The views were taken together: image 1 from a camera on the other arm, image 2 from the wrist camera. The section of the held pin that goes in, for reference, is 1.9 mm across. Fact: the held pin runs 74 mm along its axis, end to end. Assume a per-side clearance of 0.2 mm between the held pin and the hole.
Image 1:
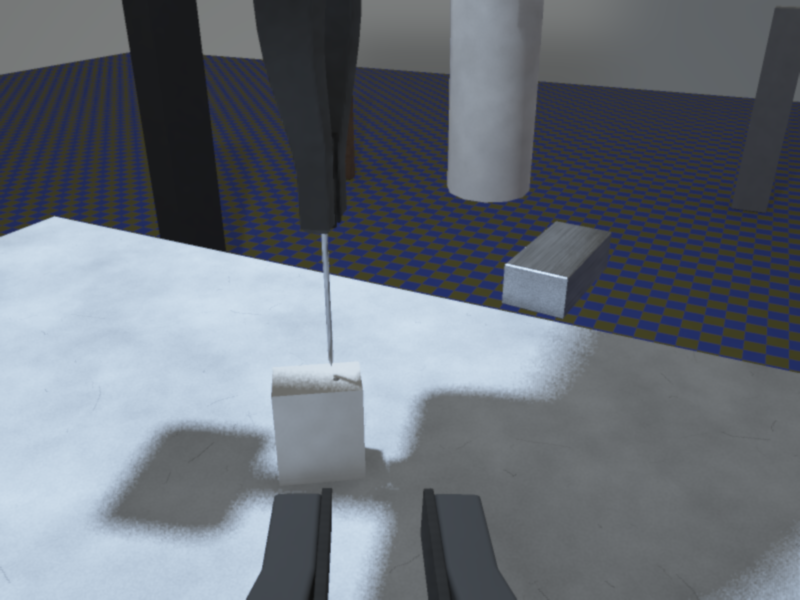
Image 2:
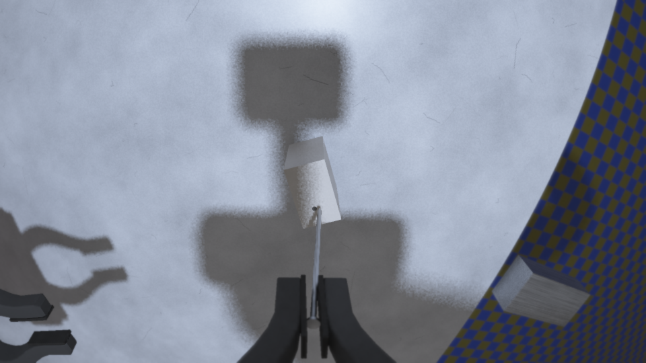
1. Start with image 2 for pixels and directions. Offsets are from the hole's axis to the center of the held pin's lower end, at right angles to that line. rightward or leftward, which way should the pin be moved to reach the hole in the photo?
leftward
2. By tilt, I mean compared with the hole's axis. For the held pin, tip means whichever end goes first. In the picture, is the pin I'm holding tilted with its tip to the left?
No
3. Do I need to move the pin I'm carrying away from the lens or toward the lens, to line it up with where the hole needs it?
I need to move it away from the lens.
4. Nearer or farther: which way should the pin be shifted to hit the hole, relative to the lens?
Farther
